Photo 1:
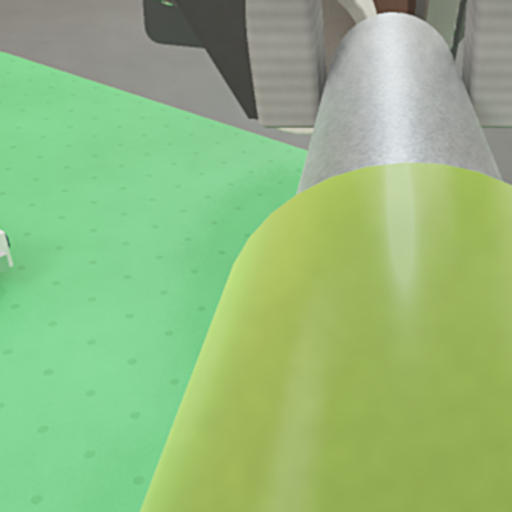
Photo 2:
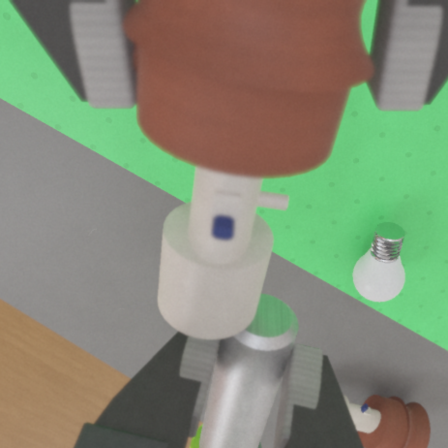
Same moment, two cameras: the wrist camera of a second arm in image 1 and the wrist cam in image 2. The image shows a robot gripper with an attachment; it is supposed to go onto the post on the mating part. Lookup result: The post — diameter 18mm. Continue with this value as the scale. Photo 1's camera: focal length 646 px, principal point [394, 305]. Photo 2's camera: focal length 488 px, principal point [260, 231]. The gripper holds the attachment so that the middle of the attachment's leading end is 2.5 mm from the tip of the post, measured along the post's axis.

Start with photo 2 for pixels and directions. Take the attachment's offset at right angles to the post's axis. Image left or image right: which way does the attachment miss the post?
Image left
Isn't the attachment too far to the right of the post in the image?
No
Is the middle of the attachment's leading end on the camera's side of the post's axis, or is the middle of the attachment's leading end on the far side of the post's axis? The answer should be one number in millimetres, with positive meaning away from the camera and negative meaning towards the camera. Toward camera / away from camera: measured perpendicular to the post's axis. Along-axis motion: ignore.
-2.0
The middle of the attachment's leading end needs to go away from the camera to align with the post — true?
yes
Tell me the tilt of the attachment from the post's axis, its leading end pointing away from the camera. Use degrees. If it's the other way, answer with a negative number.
0
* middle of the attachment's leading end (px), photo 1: [299, 58]
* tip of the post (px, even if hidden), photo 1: [392, 77]
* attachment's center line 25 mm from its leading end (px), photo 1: [314, 25]
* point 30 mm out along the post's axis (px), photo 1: [390, 35]
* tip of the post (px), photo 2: [263, 314]
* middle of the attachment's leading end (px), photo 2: [207, 301]
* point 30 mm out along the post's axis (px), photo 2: [291, 213]
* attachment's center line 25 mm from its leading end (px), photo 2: [222, 214]
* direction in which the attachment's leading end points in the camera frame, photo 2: [-0.18, 0.78, 0.60]
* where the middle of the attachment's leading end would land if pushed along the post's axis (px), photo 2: [206, 308]
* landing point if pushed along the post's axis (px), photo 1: [297, 62]
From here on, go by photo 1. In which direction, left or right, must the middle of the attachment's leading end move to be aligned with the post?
right
